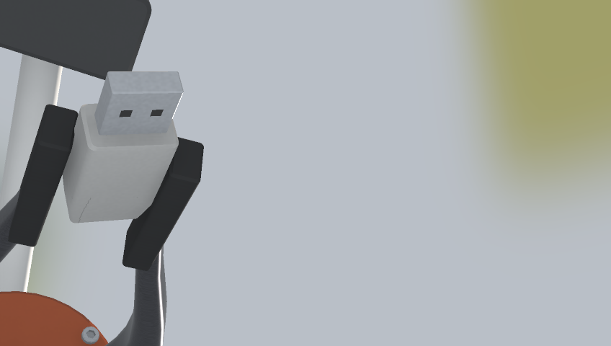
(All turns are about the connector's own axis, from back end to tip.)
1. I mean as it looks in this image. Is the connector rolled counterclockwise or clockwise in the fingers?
counterclockwise

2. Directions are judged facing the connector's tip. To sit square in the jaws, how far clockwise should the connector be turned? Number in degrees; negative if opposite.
18

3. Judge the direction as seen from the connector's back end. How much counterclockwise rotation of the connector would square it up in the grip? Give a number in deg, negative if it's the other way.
18
